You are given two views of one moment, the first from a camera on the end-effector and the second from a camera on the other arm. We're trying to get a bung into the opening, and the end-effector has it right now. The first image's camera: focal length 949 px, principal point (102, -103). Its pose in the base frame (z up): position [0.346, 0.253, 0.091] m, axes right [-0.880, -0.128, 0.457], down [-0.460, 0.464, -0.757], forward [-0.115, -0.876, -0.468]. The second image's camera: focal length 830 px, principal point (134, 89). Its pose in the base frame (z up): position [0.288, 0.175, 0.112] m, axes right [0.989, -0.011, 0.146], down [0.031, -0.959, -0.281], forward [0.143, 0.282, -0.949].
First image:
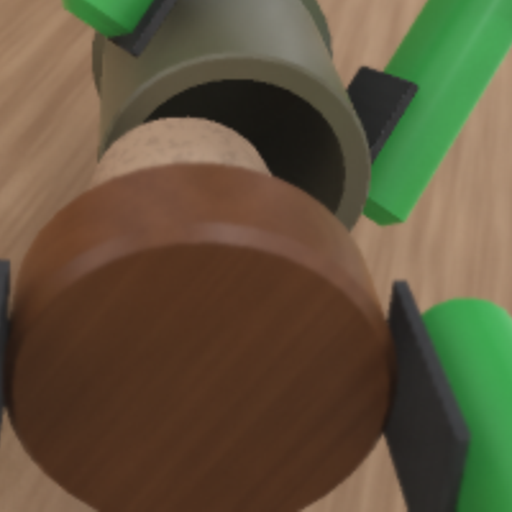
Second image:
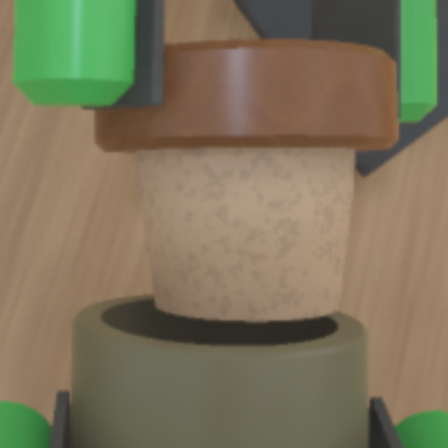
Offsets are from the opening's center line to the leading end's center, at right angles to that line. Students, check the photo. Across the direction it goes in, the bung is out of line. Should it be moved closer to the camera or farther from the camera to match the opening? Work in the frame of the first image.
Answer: Closer

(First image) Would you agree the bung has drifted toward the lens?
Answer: No

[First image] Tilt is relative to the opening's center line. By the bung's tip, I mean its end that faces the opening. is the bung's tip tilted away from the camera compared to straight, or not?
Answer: no

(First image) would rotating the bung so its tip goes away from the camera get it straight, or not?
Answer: yes

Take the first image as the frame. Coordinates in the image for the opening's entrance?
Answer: (233, 178)

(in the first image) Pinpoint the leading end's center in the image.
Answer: (180, 195)

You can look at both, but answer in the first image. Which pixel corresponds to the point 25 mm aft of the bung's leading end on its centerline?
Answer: (198, 385)

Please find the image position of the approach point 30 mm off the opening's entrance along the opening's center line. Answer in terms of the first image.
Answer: (275, 403)

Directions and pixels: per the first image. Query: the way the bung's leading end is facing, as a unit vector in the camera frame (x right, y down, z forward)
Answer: [0.02, -0.33, 0.95]

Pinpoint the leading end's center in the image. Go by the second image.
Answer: (245, 304)

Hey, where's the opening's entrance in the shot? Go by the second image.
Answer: (217, 318)

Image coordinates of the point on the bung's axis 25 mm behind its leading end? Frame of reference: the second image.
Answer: (241, 71)

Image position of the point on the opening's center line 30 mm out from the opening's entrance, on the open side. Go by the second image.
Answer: (221, 22)

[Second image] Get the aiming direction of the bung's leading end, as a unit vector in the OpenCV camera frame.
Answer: [0.01, 1.00, -0.10]

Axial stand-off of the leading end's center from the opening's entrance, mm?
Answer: 0.5 mm

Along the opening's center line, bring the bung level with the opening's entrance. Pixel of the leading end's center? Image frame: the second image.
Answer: (245, 309)

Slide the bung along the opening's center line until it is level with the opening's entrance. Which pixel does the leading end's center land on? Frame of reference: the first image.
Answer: (180, 192)

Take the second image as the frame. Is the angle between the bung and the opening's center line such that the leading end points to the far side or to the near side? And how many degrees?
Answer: Near side, 1°
